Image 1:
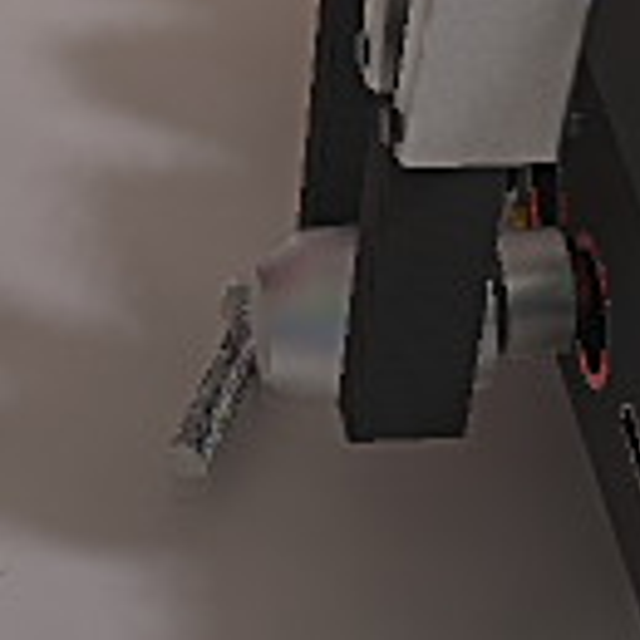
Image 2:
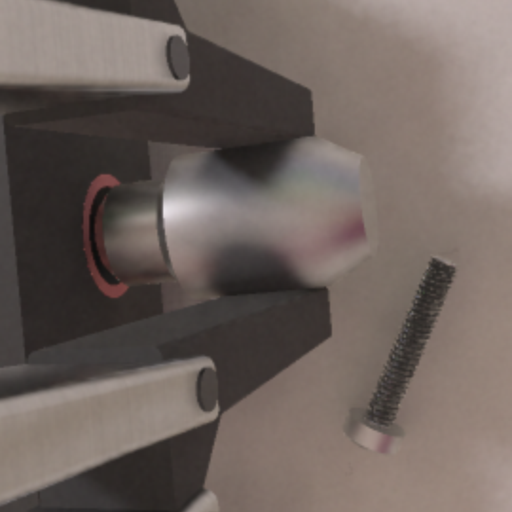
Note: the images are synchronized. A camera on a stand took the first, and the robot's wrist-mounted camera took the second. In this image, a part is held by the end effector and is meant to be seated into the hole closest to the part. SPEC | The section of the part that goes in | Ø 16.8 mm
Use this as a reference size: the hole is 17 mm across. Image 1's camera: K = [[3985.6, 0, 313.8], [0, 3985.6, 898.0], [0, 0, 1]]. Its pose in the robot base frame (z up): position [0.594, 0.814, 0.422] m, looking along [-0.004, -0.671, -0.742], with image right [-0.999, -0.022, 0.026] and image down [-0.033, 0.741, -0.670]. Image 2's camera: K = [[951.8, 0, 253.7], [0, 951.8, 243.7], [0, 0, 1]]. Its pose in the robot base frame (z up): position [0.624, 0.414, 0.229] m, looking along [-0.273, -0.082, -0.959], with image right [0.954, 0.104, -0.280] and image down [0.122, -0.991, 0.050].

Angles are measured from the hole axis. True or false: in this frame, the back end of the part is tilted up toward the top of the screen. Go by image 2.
True

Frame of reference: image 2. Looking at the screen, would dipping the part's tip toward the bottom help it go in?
No

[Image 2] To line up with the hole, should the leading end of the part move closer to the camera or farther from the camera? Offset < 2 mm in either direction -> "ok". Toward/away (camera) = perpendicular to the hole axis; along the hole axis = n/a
farther
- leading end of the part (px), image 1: (577, 285)
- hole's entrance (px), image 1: (590, 311)
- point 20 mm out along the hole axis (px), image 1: (443, 325)
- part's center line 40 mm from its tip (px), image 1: (282, 323)
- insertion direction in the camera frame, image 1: [0.98, -0.11, 0.14]
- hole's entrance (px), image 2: (111, 235)
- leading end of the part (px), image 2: (110, 236)
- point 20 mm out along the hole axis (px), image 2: (222, 226)
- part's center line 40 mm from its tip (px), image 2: (349, 207)
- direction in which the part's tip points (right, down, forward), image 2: [-0.96, 0.11, 0.27]
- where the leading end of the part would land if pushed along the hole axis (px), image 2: (99, 237)
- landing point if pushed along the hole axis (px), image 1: (592, 284)

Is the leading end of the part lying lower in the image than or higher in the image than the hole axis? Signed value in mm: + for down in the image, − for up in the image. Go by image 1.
-3.5
